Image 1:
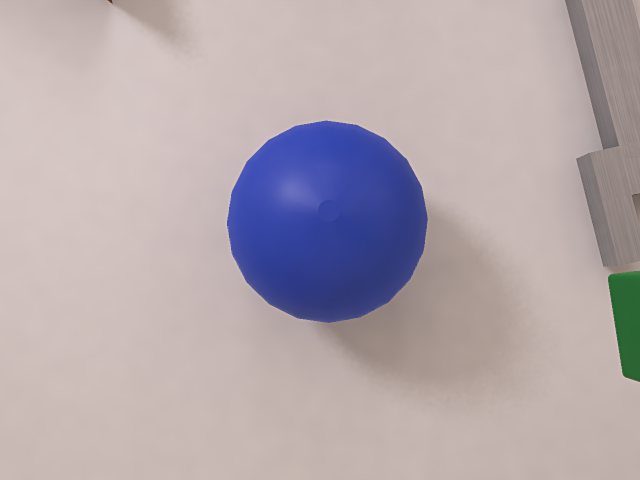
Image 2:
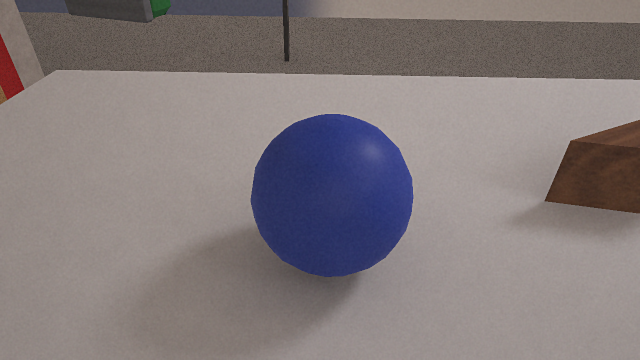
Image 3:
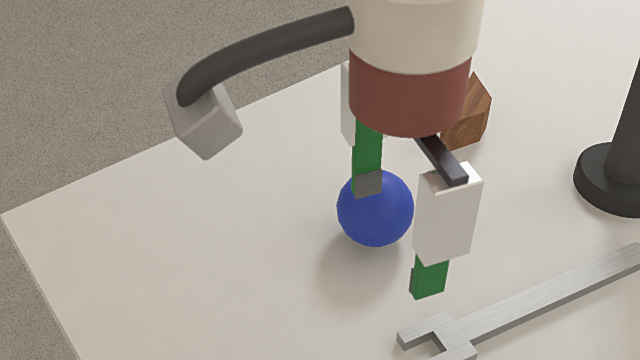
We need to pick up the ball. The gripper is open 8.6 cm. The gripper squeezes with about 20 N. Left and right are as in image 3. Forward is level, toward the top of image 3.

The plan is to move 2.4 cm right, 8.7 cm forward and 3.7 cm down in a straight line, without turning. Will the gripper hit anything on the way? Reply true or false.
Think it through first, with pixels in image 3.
Path of the gripper's tip: (393, 238) to (412, 189)
Height above the table: 11.5 cm to 7.7 cm
Nothing is in the way.
Answer: false
